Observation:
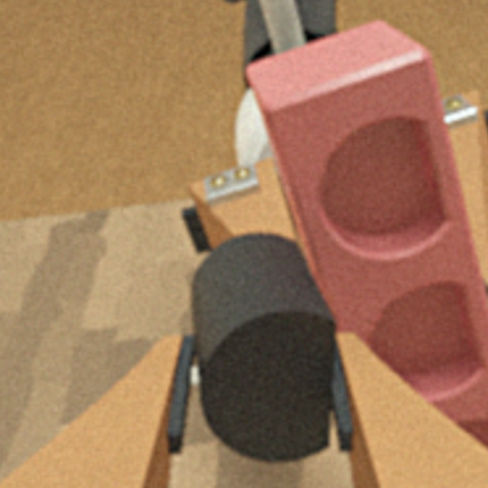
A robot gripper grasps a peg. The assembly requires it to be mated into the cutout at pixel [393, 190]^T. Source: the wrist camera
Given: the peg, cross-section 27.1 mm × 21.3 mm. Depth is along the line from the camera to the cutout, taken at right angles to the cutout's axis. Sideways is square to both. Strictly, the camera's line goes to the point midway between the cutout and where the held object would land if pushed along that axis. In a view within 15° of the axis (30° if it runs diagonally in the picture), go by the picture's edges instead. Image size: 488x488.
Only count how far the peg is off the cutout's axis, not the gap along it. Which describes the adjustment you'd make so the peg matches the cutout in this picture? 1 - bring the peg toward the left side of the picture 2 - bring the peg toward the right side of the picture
2
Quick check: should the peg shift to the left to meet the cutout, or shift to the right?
It should shift to the right.
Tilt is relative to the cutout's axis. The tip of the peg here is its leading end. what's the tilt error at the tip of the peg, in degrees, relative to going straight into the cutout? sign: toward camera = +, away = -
-4°
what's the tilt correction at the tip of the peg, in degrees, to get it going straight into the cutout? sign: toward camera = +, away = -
+4°
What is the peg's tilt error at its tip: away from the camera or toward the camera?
The tip is off by 4° away from the camera.
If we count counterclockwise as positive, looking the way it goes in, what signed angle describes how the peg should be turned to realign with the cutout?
20°
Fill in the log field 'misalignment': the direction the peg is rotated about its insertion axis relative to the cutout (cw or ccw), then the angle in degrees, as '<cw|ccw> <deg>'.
cw 20
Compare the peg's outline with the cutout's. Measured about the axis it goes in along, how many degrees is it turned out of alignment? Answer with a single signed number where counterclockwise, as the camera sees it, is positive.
-20 degrees
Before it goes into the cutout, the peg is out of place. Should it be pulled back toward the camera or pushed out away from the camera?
Pulled back
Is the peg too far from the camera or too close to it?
Too far from the camera, by 1.7 mm.
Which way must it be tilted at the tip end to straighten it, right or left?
right
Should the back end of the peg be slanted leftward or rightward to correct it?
It should be slanted leftward.
